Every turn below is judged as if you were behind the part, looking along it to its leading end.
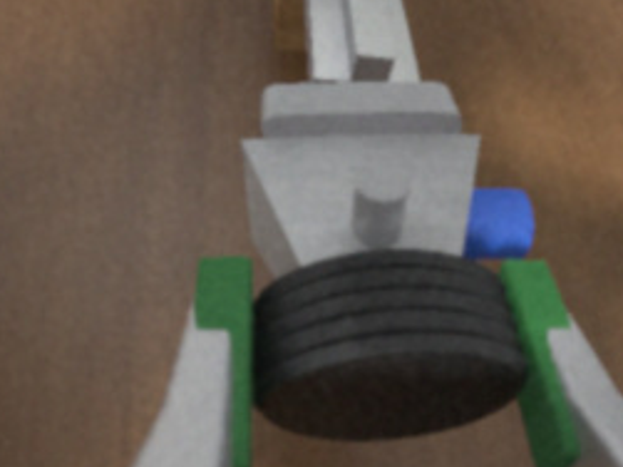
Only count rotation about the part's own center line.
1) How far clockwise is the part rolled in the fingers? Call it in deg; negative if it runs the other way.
-3
